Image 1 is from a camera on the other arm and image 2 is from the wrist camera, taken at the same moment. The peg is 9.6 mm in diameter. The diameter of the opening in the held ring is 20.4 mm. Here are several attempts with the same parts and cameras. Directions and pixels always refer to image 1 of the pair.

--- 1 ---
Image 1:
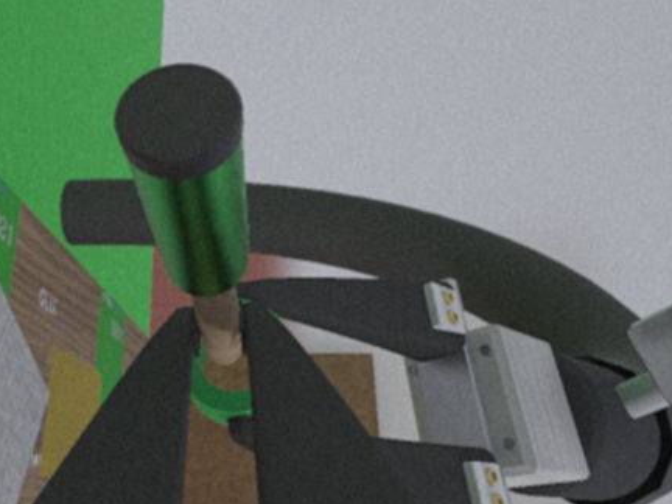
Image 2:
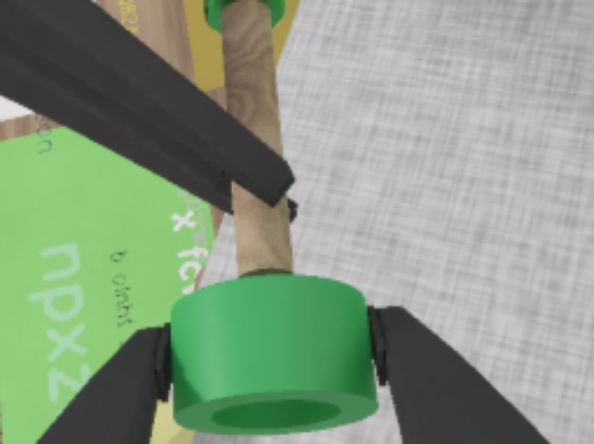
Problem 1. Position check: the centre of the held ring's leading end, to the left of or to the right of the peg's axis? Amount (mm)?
Right, 2.5 mm

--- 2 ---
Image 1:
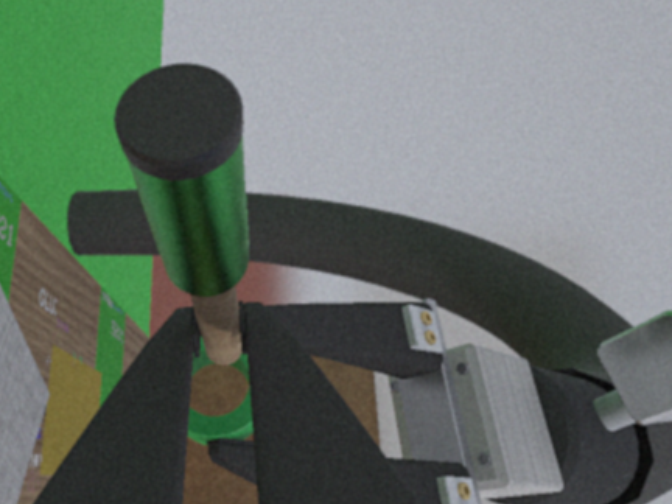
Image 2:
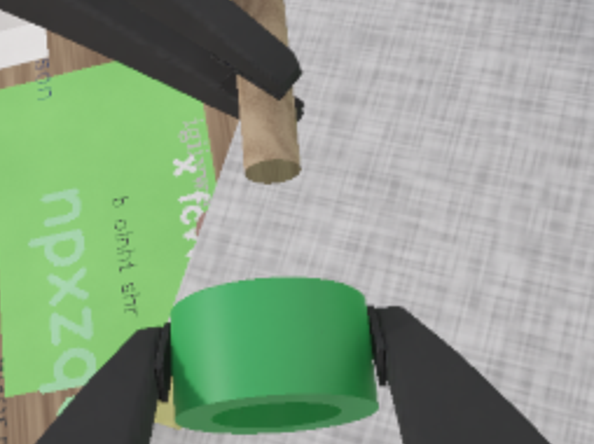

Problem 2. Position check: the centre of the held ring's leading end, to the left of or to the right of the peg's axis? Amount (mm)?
Left, 4.8 mm

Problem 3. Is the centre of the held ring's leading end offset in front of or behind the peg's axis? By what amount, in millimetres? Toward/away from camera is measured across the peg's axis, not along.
In front, 2.1 mm

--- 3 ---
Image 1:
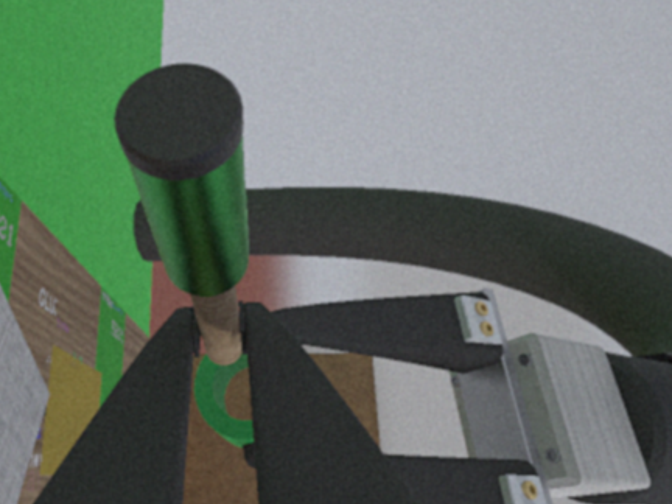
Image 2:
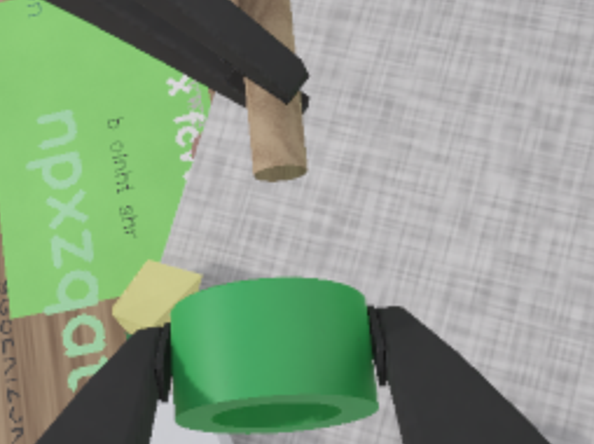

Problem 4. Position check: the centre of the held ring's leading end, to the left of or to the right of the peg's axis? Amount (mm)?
Right, 4.6 mm

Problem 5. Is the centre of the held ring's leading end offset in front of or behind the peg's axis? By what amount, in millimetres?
In front, 4.6 mm
